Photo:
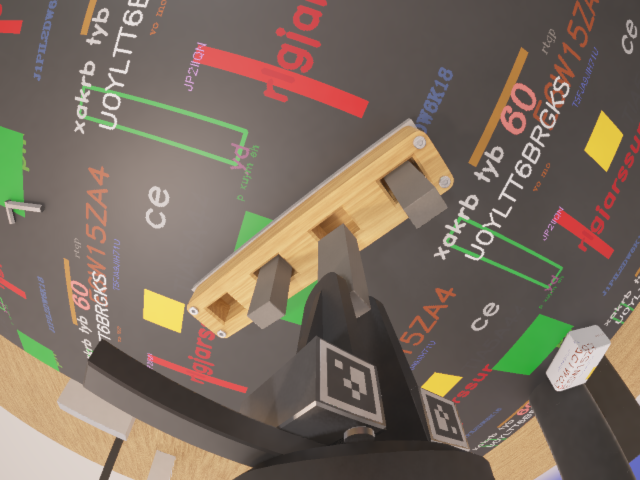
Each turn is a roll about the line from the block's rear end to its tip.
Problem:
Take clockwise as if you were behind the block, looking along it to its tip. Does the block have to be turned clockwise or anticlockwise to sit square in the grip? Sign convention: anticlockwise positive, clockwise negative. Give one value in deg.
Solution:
14
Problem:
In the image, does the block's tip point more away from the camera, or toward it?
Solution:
away
